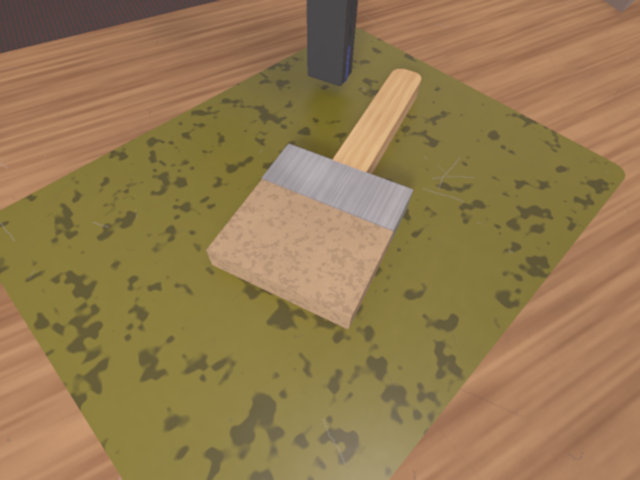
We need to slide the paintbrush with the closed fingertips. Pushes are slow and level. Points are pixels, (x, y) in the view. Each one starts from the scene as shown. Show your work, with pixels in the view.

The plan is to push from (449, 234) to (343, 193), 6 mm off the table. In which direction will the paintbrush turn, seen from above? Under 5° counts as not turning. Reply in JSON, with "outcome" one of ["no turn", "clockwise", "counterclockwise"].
Center of mass: (338, 188)
Looking along the push, its line passes 1 mm left of the center of mass.
That leaves almost no lever to turn it.
Answer: {"outcome": "no turn"}

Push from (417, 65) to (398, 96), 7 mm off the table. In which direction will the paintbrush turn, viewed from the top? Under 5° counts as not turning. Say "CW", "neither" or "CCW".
Center of mass: (338, 188)
Looking along the push, its line passes 1 mm left of the center of mass.
That leaves almost no lever to turn it.
Answer: neither

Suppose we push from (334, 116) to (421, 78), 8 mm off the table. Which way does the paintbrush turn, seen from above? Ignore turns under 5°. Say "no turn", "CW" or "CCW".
Center of mass: (338, 188)
Looking along the push, its line passes 43 mm left of the center of mass.
Pushing on the left turns it clockwise.
Answer: CW

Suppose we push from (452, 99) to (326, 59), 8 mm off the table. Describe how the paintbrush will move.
Center of mass: (338, 188)
Looking along the push, its line passes 92 mm right of the center of mass.
Pushing on the right turns it counterclockwise.
Answer: It slides, and turns counterclockwise by about 35° (seen from above).

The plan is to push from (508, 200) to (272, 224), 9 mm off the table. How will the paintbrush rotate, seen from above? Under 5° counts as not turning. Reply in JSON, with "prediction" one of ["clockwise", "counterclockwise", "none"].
Center of mass: (338, 188)
Looking along the push, its line passes 19 mm left of the center of mass.
Pushing on the left turns it clockwise.
Answer: {"prediction": "clockwise"}
